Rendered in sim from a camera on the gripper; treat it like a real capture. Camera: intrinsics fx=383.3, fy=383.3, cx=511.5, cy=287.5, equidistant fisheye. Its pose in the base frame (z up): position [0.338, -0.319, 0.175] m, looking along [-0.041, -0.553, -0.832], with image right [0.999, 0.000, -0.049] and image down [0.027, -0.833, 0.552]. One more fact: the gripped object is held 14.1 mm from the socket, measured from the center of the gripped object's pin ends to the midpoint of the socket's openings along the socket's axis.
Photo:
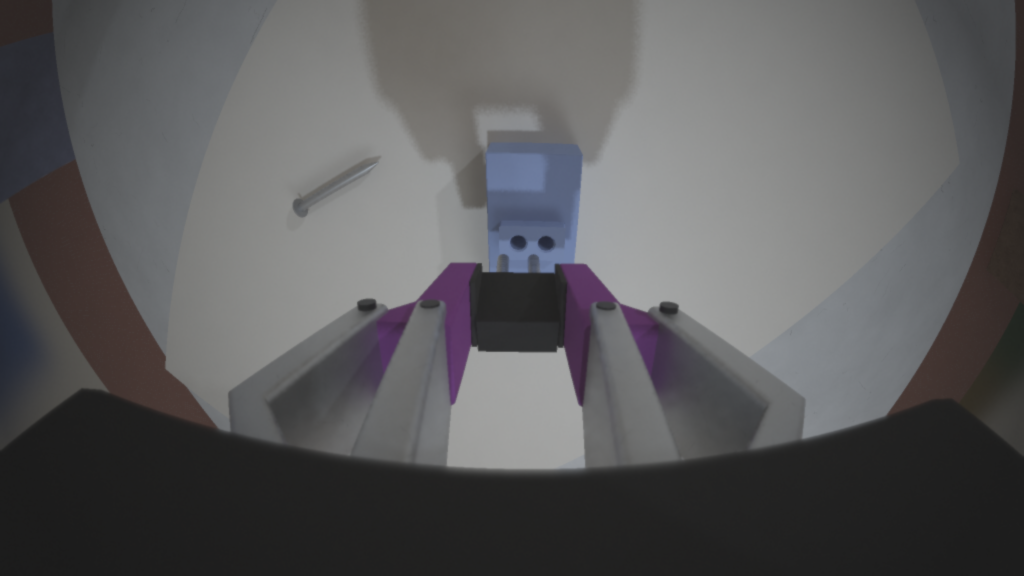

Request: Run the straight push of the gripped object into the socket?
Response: No. Move the gripped object 5.4 mm right. Then guide it straight in.
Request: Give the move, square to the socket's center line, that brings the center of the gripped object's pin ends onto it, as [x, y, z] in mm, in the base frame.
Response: [5.4, -0.1, 0.0]
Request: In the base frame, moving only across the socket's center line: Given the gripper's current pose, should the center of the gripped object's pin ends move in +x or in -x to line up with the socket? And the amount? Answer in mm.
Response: +x, 5.4 mm
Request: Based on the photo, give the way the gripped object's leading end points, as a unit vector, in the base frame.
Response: [-0.03, 0.03, -1.00]
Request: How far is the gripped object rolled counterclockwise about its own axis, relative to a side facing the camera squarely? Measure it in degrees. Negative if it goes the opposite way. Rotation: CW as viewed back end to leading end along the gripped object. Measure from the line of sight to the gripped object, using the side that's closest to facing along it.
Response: 0
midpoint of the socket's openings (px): (531, 243)
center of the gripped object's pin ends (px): (518, 259)
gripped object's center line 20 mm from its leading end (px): (518, 288)
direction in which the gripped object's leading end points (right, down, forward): [0.02, -0.58, 0.81]
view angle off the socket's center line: 27°
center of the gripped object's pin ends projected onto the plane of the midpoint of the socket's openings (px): (519, 243)
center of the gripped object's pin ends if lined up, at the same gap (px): (531, 259)
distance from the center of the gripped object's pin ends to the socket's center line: 5.4 mm
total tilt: 3°
